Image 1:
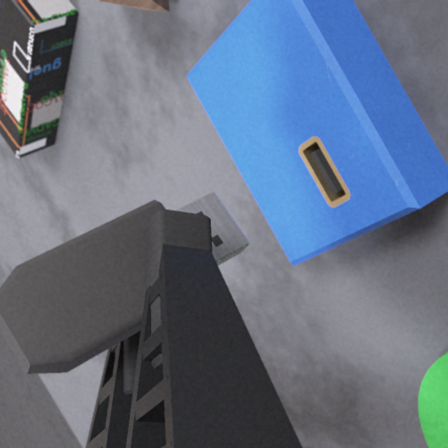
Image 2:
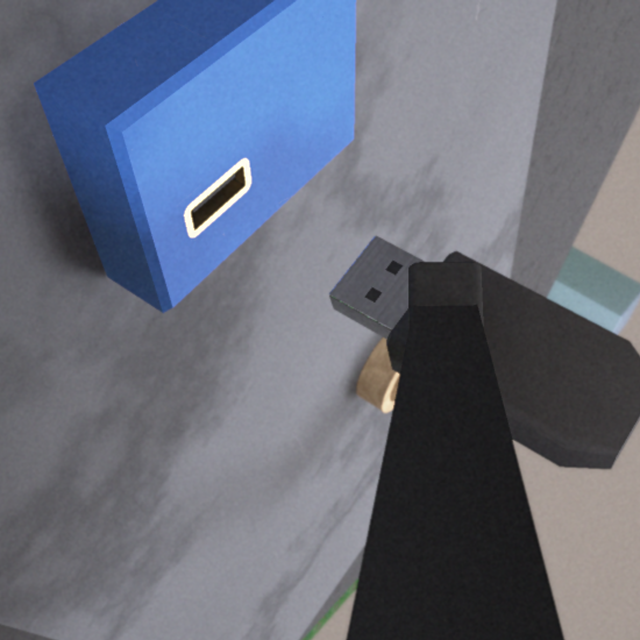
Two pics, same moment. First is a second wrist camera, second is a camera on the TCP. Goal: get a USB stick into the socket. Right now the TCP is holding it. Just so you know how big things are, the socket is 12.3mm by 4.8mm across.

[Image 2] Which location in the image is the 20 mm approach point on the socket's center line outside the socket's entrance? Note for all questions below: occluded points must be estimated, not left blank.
[321, 258]

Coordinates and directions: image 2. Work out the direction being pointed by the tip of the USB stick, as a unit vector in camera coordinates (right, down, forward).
[-0.84, -0.47, 0.28]

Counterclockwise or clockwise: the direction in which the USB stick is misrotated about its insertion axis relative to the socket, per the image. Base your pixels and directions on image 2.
counterclockwise

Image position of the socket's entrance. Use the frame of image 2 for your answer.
[218, 197]

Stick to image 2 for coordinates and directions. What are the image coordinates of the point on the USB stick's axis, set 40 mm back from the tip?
[594, 403]

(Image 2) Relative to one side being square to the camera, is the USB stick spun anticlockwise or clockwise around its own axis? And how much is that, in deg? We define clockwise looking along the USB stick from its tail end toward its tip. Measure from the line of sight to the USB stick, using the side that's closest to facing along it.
Clockwise, 23°

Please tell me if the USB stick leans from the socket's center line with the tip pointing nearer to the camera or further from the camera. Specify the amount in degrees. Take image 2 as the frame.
Further, 3°

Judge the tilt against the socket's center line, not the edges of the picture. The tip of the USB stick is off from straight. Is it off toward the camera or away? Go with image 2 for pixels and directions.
away

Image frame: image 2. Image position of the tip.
[353, 271]

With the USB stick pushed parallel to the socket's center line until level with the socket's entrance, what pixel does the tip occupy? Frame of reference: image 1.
[319, 174]

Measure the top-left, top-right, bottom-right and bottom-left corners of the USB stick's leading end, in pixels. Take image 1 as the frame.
[214, 190], [250, 242], [241, 252], [206, 202]

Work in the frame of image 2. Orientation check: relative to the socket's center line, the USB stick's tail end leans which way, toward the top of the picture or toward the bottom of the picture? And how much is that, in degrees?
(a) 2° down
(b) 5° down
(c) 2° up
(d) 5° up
c

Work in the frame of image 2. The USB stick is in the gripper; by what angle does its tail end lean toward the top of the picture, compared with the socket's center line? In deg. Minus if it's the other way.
2

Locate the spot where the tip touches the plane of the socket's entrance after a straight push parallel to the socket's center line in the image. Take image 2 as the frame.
[218, 191]

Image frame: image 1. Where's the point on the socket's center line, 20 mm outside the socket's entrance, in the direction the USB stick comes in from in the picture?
[254, 208]

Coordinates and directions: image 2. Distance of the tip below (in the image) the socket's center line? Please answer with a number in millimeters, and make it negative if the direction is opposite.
-1

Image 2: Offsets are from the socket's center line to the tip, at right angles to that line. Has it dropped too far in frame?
No

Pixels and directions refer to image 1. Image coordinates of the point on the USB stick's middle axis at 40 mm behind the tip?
[42, 319]

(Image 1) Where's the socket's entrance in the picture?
[324, 172]

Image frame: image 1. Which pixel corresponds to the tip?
[228, 221]

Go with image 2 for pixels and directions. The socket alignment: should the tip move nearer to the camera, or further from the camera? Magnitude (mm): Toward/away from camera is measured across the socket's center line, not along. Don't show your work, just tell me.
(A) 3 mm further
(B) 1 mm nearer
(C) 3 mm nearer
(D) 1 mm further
D
